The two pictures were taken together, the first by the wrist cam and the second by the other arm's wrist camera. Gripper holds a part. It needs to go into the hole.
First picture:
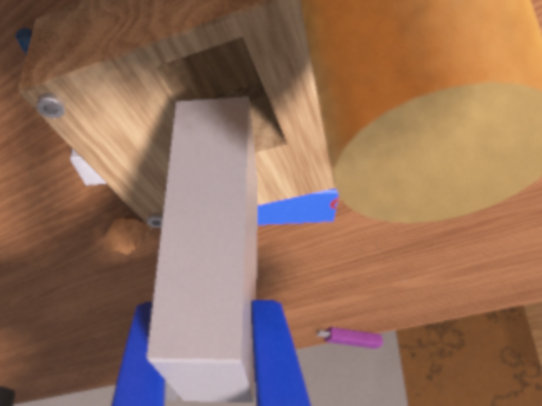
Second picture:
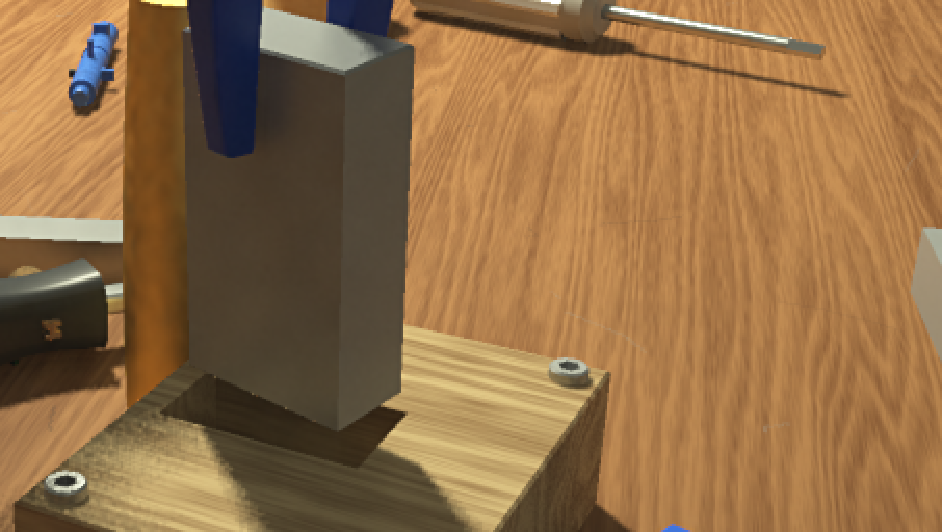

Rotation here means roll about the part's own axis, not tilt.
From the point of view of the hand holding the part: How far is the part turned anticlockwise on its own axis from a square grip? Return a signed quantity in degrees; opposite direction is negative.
8

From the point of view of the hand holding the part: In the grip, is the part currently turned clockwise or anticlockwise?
Anticlockwise

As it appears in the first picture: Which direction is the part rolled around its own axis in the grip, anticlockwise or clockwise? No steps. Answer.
Anticlockwise
